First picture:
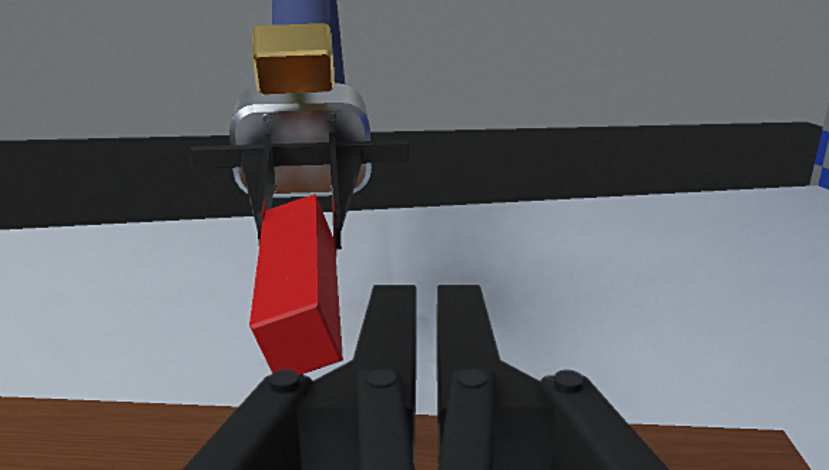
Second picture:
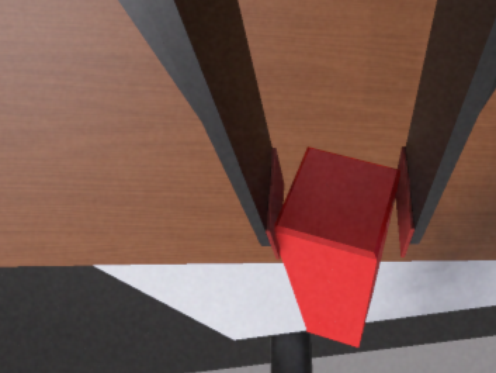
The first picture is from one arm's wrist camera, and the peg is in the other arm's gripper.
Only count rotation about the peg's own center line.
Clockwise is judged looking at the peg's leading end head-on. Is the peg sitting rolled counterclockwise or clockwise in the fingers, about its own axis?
counterclockwise
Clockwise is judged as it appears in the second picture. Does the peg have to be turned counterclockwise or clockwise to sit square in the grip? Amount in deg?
17.8 deg counterclockwise
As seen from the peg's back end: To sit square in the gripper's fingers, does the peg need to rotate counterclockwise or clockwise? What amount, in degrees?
17.8 deg counterclockwise
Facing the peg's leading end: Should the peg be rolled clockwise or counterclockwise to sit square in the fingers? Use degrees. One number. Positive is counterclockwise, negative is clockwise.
-17.8
